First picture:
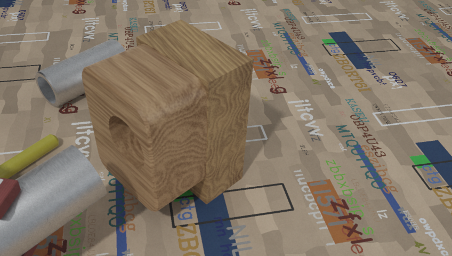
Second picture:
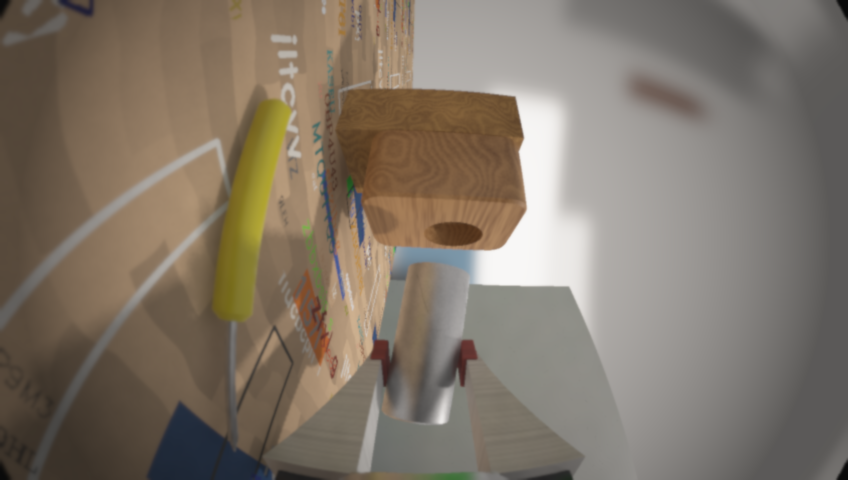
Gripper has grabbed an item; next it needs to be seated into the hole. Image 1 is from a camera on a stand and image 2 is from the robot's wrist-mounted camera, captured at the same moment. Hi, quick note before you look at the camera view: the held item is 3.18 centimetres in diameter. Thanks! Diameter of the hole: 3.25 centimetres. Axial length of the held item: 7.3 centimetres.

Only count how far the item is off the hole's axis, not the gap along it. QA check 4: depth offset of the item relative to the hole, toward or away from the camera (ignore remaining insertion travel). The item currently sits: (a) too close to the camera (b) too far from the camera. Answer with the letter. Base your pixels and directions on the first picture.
b

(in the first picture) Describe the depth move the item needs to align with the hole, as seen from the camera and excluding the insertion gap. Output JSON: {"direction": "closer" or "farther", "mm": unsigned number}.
{"direction": "closer", "mm": 7.0}

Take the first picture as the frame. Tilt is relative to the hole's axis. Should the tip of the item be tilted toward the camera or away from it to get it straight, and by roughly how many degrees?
Away from the camera, 5°

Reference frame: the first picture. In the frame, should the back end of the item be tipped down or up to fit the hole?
up

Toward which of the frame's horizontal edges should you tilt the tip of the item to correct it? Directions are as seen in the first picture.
Toward the bottom edge

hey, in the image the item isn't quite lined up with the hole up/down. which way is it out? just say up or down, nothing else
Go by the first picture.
down
